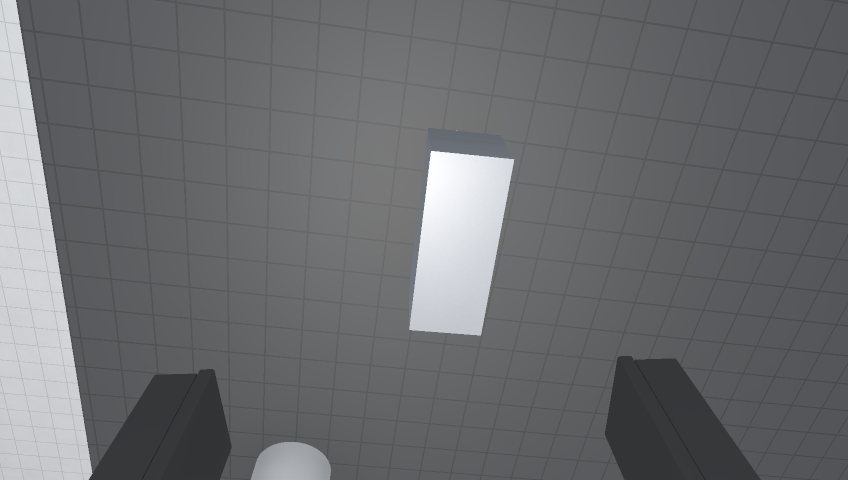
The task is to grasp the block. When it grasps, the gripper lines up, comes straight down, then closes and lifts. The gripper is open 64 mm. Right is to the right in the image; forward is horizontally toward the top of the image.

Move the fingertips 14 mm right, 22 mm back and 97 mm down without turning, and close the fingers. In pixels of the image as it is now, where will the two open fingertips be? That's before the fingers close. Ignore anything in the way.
(360, 255) and (547, 250)

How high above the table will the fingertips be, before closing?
35 mm

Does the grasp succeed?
No.

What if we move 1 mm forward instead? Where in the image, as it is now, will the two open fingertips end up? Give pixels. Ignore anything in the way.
(223, 405) and (610, 393)

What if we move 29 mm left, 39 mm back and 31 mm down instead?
(165, 442) and (427, 433)

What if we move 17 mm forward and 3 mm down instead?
(213, 312) and (618, 300)

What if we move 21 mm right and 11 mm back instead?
(357, 454) and (719, 442)

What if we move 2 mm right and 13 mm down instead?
(255, 359) and (597, 348)

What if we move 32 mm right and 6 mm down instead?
(419, 381) and (779, 369)
